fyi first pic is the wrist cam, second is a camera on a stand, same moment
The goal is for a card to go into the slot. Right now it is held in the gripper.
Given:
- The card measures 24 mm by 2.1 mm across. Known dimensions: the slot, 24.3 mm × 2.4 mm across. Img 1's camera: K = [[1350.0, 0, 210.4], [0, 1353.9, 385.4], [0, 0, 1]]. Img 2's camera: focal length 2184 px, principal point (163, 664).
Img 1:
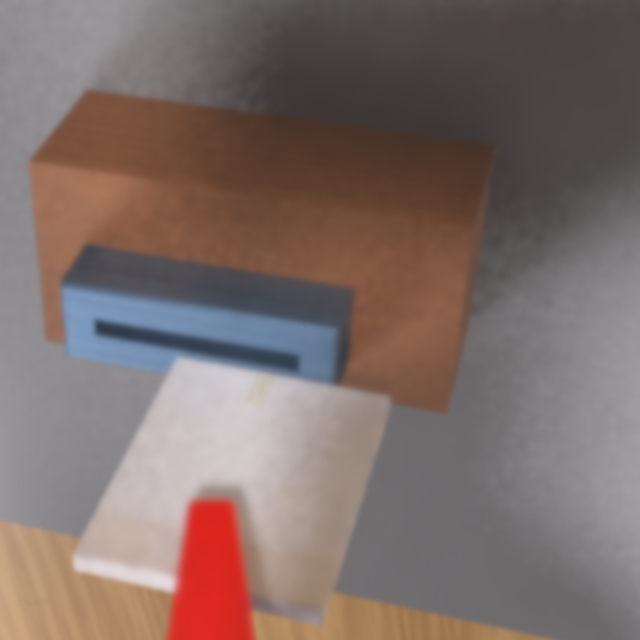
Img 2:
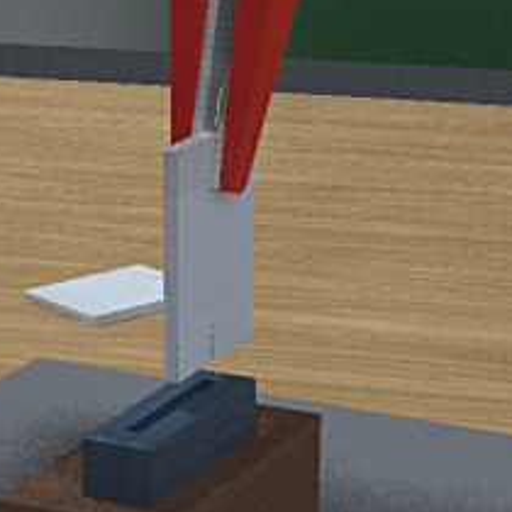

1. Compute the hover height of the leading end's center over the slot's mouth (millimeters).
3.5 mm
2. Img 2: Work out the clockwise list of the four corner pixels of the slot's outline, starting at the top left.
(123, 430), (203, 378), (218, 381), (139, 433)
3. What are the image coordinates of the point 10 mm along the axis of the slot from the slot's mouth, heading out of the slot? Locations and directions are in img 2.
(172, 335)
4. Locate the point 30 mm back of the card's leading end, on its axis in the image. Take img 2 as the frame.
(210, 145)
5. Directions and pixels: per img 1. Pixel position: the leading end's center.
(282, 383)
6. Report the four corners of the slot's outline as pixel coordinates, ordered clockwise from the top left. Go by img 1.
(93, 318), (300, 355), (299, 372), (94, 335)
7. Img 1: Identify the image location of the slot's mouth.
(195, 345)
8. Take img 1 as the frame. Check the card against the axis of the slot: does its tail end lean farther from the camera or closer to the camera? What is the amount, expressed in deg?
farther, 0.2°
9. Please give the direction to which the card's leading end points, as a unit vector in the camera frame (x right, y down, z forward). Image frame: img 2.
[0.01, 0.90, 0.45]
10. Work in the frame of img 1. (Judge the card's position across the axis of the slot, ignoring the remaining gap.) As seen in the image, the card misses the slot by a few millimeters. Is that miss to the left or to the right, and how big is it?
To the right, 10.6 mm
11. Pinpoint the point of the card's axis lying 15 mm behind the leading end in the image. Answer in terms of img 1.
(245, 471)
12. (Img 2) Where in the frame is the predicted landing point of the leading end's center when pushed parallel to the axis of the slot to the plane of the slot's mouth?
(209, 382)
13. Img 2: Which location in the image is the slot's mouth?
(172, 405)
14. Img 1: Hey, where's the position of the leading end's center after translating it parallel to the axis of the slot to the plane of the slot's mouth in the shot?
(289, 364)
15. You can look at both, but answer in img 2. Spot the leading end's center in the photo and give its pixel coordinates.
(209, 358)
